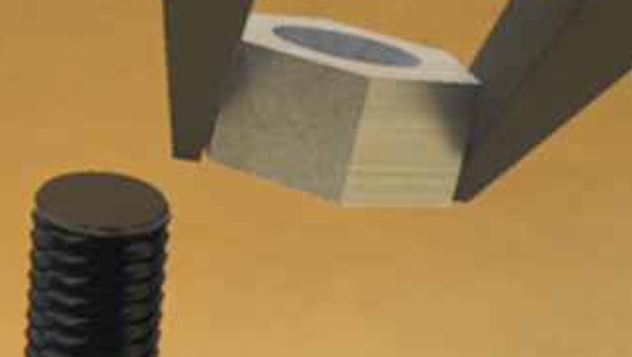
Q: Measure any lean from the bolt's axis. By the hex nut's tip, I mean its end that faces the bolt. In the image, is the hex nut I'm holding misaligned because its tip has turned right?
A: No

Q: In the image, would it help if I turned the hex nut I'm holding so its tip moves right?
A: Yes

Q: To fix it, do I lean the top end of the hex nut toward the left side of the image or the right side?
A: Left side

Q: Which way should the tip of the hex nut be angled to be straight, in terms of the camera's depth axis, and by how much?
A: Away from the camera, 8°

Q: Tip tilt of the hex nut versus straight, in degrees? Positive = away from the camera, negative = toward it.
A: -8°

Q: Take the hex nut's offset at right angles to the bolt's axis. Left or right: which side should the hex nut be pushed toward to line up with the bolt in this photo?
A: left
